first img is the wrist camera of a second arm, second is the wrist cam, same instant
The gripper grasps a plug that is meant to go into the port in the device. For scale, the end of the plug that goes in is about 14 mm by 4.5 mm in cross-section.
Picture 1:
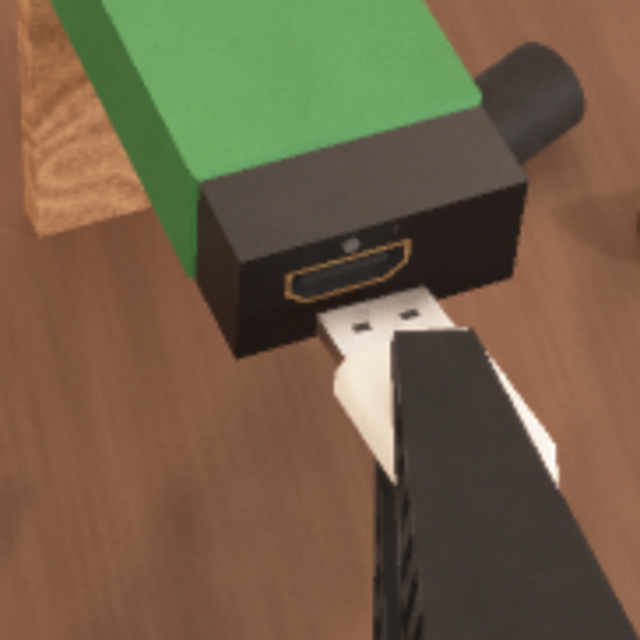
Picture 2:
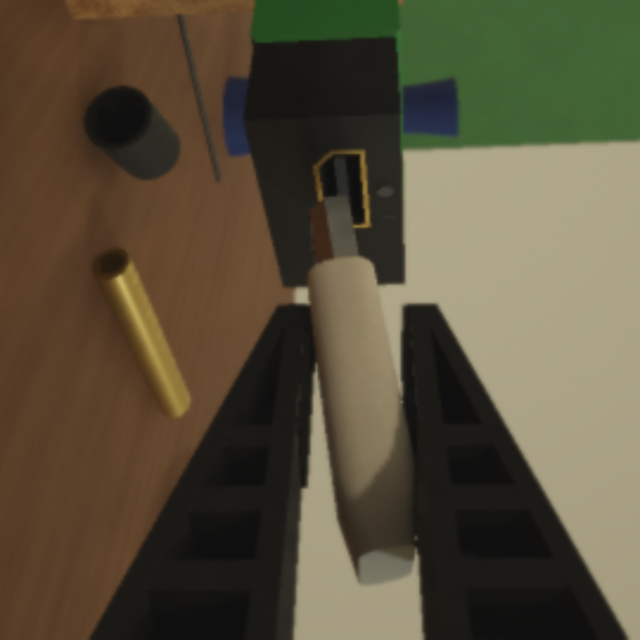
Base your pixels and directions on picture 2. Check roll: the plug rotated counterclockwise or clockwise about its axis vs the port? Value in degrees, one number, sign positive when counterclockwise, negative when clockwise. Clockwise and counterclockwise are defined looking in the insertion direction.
-3
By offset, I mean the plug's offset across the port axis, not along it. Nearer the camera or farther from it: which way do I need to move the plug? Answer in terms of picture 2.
Nearer the camera.
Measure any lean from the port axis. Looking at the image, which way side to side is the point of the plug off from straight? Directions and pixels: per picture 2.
Left
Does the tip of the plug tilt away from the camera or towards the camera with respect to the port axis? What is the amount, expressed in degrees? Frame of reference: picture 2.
0°
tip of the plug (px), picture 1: (369, 313)
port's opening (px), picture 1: (347, 273)
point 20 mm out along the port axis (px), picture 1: (417, 400)
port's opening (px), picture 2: (342, 191)
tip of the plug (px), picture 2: (329, 230)
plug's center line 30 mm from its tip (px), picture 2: (374, 497)
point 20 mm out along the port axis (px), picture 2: (340, 342)
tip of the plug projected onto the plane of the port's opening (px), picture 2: (330, 194)
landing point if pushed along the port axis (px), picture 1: (351, 281)
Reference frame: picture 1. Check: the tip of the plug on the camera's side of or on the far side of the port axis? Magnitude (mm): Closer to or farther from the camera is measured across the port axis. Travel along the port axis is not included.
far side, 2 mm
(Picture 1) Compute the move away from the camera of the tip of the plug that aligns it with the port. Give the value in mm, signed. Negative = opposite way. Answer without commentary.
-2
